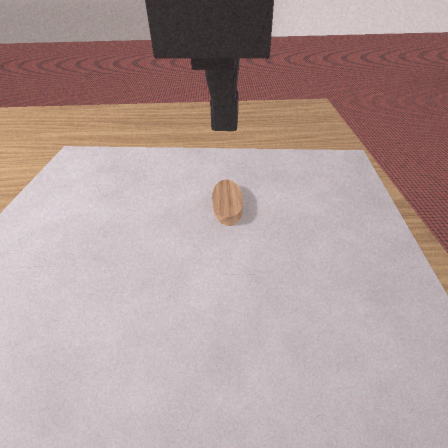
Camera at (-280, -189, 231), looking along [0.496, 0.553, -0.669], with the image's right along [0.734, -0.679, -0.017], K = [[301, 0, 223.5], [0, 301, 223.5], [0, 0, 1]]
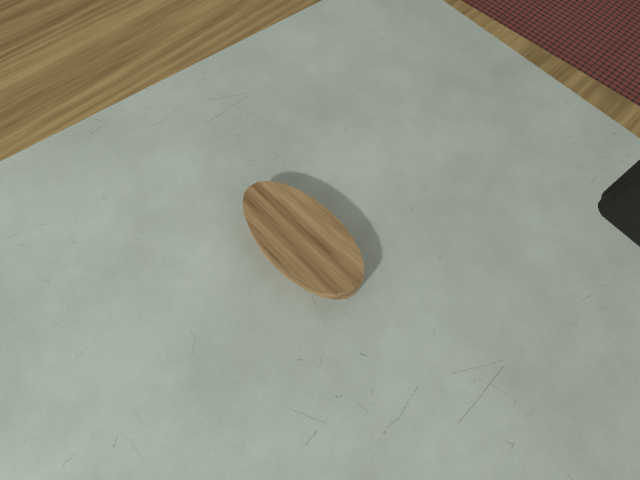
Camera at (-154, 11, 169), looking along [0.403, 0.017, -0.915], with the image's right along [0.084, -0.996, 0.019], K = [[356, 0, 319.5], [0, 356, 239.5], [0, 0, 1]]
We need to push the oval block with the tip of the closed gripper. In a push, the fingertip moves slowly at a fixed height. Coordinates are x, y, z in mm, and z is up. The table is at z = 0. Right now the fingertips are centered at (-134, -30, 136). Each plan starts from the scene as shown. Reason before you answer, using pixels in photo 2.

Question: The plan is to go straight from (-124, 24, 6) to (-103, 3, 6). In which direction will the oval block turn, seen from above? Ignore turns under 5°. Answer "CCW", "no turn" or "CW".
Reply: Center of mass: (301, 238)
Path: (289, 322) to (339, 283)
Looking along the push, its line passes 29 mm right of the center of mass.
Pushing on the right turns it counterclockwise.
Answer: CCW

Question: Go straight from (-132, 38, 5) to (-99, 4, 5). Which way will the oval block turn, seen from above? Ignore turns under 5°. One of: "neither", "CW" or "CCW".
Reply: Center of mass: (301, 238)
Path: (258, 338) to (338, 274)
Looking along the push, its line passes 25 mm right of the center of mass.
Pushing on the right turns it counterclockwise.
Answer: CCW

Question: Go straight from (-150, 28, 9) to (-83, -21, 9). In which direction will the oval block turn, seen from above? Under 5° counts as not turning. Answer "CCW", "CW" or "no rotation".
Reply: Center of mass: (301, 238)
Path: (274, 383) to (391, 246)
Looking along the push, its line passes 37 mm right of the center of mass.
Pushing on the right turns it counterclockwise.
Answer: CCW

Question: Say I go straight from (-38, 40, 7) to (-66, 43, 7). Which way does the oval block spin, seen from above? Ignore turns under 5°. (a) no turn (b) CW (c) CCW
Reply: Center of mass: (301, 238)
Path: (279, 161) to (266, 205)
Looking along the push, its line passes 21 mm right of the center of mass.
Pushing on the right turns it counterclockwise.
Answer: c

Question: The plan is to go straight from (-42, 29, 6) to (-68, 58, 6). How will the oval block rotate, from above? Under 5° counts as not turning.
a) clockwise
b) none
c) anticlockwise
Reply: Center of mass: (301, 238)
Path: (298, 171) to (238, 207)
Looking along the push, its line passes 34 mm right of the center of mass.
Pushing on the right turns it counterclockwise.
Answer: c
